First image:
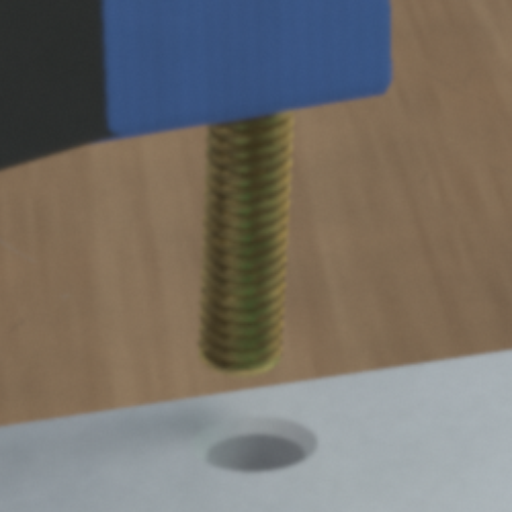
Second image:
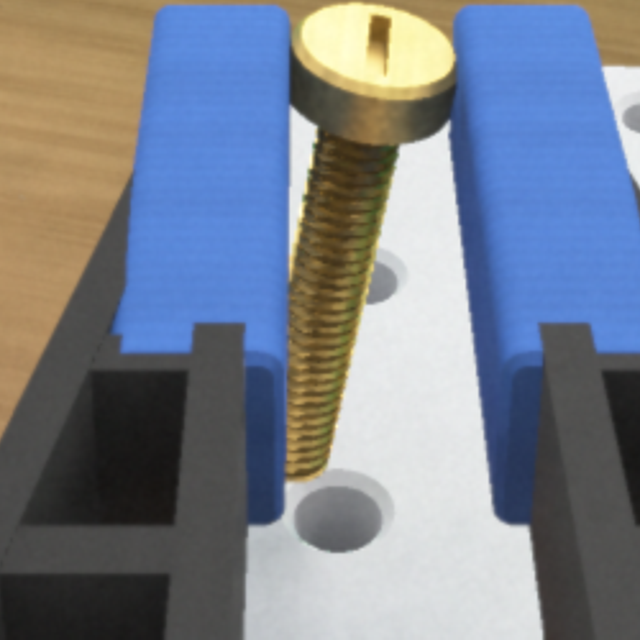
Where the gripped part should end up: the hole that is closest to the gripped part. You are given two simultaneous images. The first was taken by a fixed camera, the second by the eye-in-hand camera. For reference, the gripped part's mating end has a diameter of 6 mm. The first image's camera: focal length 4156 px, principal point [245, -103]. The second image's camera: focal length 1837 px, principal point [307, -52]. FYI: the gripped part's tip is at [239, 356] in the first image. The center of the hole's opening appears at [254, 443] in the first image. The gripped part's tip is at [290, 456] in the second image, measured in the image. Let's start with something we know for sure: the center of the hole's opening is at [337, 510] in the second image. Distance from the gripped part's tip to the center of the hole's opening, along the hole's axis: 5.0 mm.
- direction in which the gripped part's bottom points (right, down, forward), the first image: [-0.04, 0.89, 0.45]
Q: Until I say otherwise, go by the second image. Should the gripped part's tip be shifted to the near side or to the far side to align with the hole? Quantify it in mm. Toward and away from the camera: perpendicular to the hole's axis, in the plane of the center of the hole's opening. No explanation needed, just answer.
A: 0.4 mm to the near side
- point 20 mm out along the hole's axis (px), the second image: [340, 302]
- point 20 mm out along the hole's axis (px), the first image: [247, 174]
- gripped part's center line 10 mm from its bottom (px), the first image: [245, 232]
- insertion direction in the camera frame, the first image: [0.03, 0.95, 0.31]
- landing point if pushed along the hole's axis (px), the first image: [241, 422]
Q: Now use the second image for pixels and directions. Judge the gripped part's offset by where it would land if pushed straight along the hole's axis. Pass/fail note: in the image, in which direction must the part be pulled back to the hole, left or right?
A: Right
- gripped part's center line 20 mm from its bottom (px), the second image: [335, 244]
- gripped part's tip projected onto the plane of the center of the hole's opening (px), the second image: [290, 505]
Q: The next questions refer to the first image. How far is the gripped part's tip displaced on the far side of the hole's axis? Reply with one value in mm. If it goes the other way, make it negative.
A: 3.5
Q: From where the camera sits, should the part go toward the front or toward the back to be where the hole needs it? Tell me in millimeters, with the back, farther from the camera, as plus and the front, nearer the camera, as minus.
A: -3.5 mm
